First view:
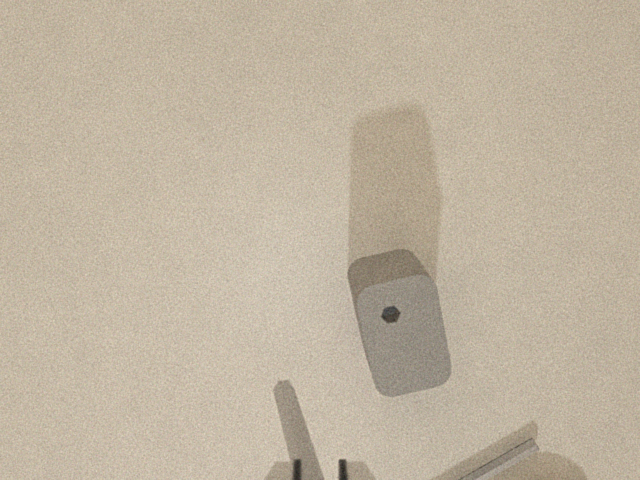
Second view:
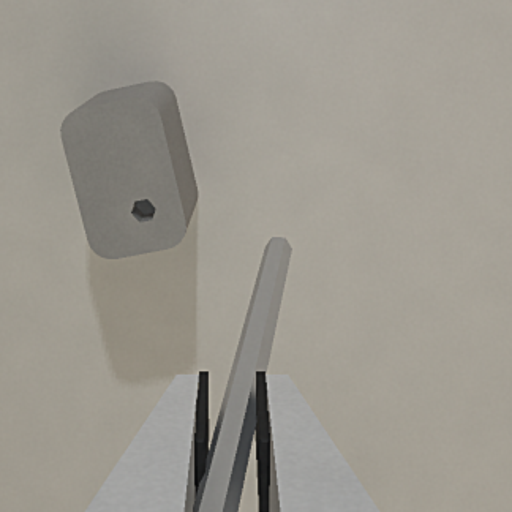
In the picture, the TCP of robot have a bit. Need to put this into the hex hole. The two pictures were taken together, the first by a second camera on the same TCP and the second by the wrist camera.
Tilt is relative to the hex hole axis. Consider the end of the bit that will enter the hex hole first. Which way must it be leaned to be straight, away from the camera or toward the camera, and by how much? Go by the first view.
Toward the camera, 5.4°
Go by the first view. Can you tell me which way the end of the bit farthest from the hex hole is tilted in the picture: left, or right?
Right
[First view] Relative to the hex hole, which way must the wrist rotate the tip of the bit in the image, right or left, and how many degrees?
Right, 6.9 degrees
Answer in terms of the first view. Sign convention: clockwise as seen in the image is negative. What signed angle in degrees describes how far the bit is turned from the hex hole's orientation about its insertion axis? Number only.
-12.6
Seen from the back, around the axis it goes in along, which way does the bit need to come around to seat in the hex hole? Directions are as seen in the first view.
Counterclockwise
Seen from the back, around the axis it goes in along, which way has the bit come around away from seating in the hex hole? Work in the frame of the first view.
Clockwise
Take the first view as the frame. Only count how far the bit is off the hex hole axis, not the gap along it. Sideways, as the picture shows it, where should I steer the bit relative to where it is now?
Further right
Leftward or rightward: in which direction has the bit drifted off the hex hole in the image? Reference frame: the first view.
Leftward
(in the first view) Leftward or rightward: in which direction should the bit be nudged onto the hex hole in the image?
Rightward
